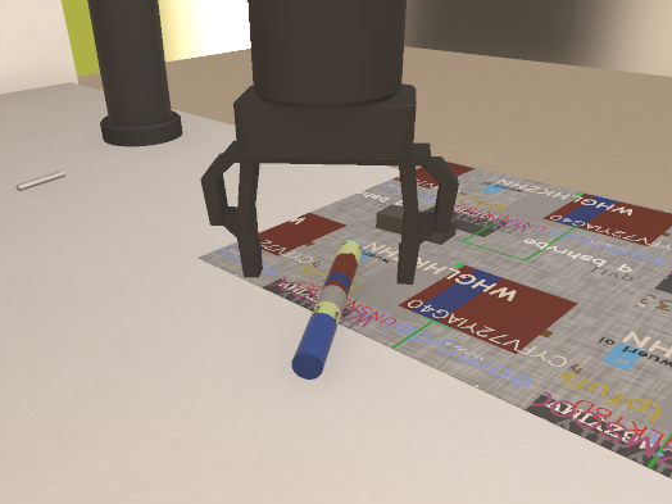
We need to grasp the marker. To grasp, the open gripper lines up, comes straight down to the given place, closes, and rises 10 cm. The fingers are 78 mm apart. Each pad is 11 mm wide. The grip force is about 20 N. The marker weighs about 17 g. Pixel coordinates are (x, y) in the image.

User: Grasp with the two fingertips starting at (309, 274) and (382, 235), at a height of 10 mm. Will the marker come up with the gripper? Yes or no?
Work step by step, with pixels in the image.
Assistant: Way in: clear.
The fingers overlap it by 7 mm from their tips.
They meet a corner or a slope.
That's too steep for friction to hold.
Answer: No
